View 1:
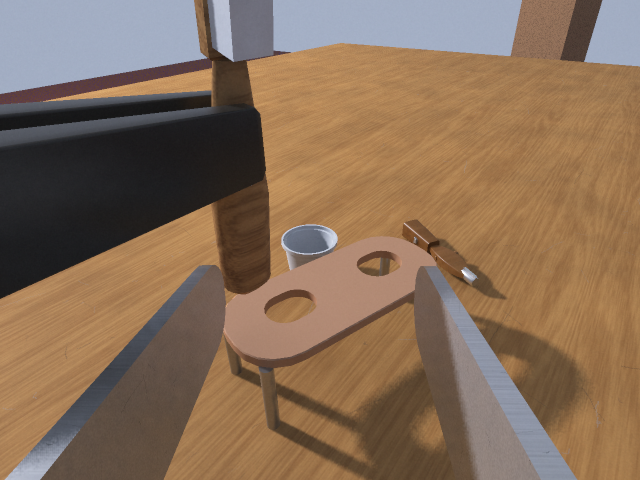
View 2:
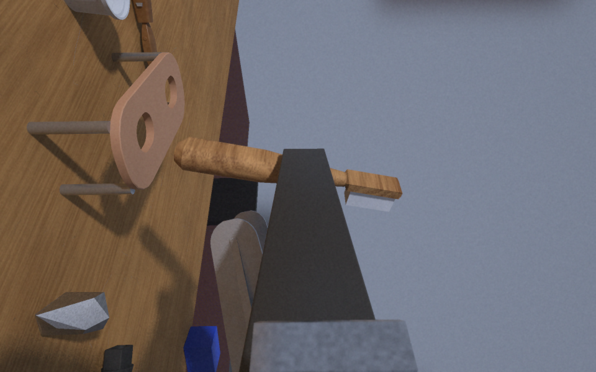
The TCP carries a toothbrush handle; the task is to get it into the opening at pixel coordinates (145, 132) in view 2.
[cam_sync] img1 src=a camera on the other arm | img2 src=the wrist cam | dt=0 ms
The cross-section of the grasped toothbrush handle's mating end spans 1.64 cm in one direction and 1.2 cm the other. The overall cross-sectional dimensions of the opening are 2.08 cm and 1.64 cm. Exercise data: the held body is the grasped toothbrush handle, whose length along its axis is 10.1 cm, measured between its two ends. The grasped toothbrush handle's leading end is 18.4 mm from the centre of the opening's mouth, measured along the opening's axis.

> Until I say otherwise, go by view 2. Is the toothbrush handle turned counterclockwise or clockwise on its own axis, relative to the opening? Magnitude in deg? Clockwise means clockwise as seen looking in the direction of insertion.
counterclockwise, 1 degree
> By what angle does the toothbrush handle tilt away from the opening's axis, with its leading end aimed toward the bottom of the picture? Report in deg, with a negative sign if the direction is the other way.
-11
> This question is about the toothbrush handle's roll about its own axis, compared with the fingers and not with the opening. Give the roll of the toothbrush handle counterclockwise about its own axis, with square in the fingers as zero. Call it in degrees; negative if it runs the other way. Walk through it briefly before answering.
Across its leading end, its midline runs from (176, 144) to (177, 158)
Square in the fingers, that would run from (176, 144) to (177, 158)
So it's rolled about 0°
Final answer: 0
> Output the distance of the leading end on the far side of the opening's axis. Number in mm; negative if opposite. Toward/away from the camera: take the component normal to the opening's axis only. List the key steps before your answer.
View 2: leading end at (177, 151), opening at (145, 132)
View 1: leading end at (247, 284), opening at (290, 305)
Let g be the gap along the axis, d the offset away from view 2's camera, and s the offset downward in view 2
s ≈ 8.8 mm
In view 2 it looks 11.8 mm out along the axis: 0.93 g + 0.37 d - 0.01 s = 11.8
In view 1 it looks -14.1 mm across the axis (right is positive): 1.0 d - 0.02 s = -14.1
Solving: g = 18.3 mm, d = -13.9 mm
Final answer: -13.9
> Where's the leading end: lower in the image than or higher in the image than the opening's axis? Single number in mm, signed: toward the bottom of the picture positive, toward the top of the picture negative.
8.8
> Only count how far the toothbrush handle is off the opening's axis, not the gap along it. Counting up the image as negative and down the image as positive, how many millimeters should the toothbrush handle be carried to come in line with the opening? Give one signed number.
-8.8 mm
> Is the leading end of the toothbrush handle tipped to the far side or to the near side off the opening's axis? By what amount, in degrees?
near side, 4 degrees
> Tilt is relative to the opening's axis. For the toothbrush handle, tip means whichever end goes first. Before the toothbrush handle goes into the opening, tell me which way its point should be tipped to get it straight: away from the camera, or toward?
Away
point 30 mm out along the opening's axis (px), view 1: (285, 239)
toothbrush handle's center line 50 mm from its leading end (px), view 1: (236, 155)
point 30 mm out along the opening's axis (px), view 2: (210, 131)
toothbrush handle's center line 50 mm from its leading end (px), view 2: (291, 170)
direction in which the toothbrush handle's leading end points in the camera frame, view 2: [-0.98, -0.16, -0.10]
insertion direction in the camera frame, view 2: [-1.00, 0.01, -0.01]
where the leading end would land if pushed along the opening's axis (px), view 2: (134, 152)
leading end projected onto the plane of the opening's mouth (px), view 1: (253, 324)
